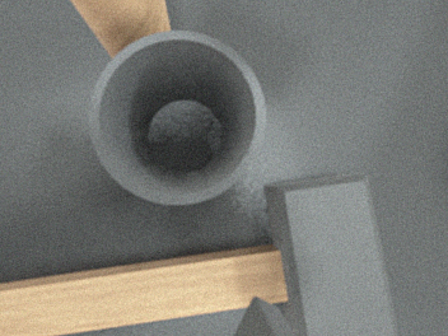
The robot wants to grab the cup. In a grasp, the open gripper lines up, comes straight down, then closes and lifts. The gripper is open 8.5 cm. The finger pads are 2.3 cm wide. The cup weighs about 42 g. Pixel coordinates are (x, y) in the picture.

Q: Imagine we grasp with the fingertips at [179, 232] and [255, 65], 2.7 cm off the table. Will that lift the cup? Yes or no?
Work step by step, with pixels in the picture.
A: Way in: clear.
The fingers overlap it by 4.6 cm from their tips.
Width at the pads: 6.1 cm
Once gripped, the pads press on it about 20° from head-on.
Weight: about 42 g
Center of mass: [182, 128], 1.9 cm horizontally from the middle of where it's gripped
The pads can hold that.
Answer: Yes
